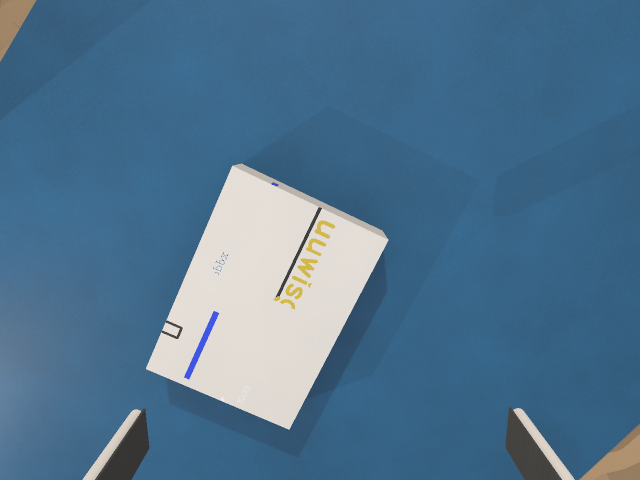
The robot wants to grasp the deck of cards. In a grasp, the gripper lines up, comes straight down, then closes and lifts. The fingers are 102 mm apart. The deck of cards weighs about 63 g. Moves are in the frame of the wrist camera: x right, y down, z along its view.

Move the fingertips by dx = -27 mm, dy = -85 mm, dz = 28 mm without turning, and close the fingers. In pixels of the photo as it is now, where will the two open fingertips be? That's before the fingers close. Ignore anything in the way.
(102, 149) and (394, 146)

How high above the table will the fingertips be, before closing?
8 mm

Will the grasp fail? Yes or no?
Yes

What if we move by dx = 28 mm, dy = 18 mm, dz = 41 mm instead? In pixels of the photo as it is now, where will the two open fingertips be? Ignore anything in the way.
(263, 430) and (535, 429)

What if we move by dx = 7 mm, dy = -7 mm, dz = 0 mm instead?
(170, 402) and (529, 400)

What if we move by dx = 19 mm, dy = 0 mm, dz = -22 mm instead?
(190, 467) and (626, 467)

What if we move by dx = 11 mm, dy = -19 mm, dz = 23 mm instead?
(207, 342) and (510, 340)
